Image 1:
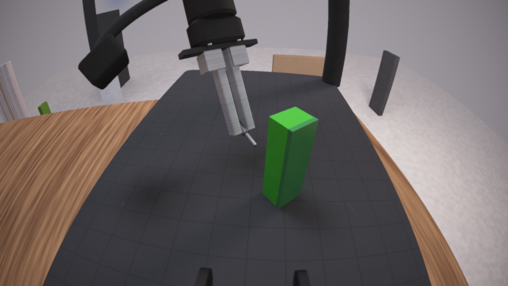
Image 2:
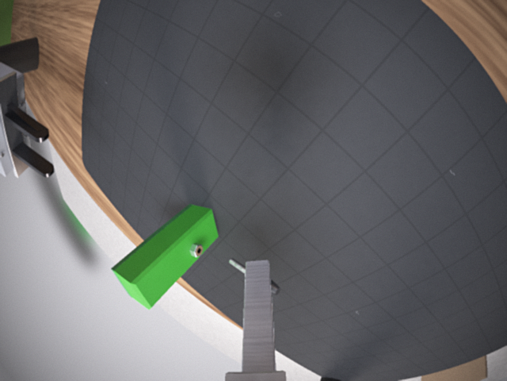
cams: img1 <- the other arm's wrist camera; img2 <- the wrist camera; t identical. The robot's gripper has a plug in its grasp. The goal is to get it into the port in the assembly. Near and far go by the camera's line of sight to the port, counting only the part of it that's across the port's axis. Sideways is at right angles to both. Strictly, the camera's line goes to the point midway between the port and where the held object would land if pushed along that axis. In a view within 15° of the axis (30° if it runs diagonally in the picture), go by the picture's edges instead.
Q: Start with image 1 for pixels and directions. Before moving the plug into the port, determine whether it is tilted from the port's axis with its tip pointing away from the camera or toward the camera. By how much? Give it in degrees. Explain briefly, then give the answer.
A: Tip at [255, 145]
20 mm back along its center line: [244, 132]
If it were straight, that would be at [244, 136]
The difference has a component of 2.9 px toward the camera
At about 0.61 px/mm, that's 2.9 / 0.61 = 4.8 mm
Its tail end leans asin(4.8 / 20) = 14° that way, so its tip points away from the camera
Answer: 14 degrees away
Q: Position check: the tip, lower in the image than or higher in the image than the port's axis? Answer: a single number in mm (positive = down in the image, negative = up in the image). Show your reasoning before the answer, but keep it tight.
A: Tip at [255, 145], port at [273, 159]
Gap along the axis ≈ 27.6 mm
Pushed straight in, it lands at [273, 160]
Its miss has a component of 0.7 px down in the image
Scale that way ≈ 1.04 px/mm
Offset = 0.7 / 1.04 = 0.7 mm
Answer: 0.7
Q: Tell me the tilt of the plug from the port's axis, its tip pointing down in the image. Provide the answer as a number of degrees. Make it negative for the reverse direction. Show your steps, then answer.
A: Tip at [255, 145]
20 mm back along its center line: [244, 132]
If it were straight, that would be at [244, 136]
The difference has a component of 3.5 px up in the image
At about 0.93 px/mm, that's 3.5 / 0.93 = 3.8 mm
Its tail end leans asin(3.8 / 20) = 11° that way, so its tip points down in the image
Answer: 11
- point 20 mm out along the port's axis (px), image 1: [260, 148]
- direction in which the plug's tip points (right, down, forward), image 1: [0.57, 0.72, -0.40]
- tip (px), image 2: [231, 260]
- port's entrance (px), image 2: [199, 250]
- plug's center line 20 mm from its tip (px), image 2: [251, 274]
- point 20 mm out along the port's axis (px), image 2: [220, 258]
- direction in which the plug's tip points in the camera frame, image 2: [-0.71, -0.26, 0.66]
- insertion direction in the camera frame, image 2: [-0.89, -0.12, 0.44]
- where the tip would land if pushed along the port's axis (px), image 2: [200, 249]
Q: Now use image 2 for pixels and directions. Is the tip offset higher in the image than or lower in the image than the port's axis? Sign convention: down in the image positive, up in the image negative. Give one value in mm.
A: -0.9
